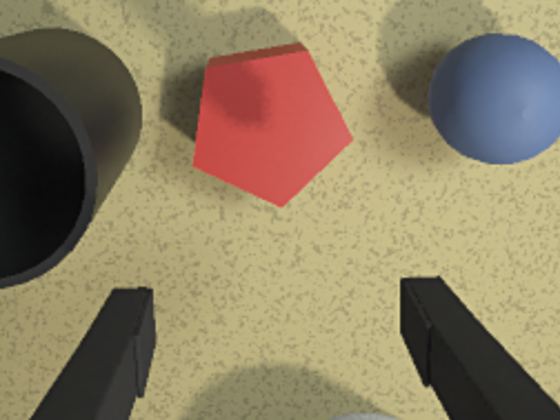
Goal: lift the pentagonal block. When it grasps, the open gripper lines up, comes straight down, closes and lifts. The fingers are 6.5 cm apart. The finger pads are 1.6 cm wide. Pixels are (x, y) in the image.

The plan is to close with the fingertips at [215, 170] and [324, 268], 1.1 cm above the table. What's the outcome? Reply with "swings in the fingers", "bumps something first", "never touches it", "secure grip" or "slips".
bumps something first
